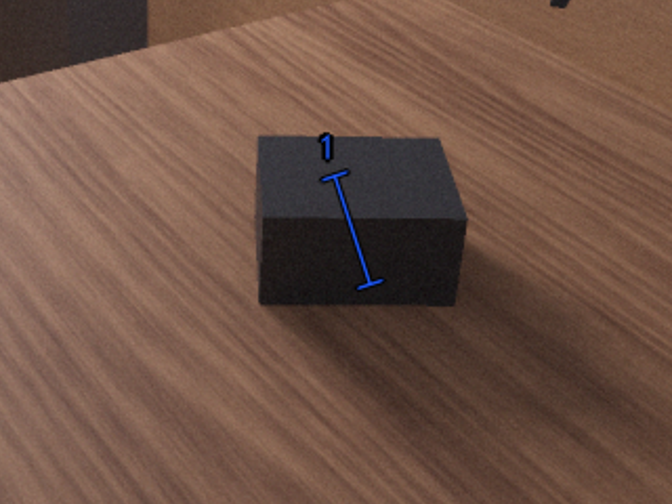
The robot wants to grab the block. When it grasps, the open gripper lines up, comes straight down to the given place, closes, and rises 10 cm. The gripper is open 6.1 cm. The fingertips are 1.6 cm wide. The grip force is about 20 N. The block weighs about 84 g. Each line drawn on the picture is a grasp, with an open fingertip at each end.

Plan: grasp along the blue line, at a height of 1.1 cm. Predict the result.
It's held firmly, and lifts cleanly.
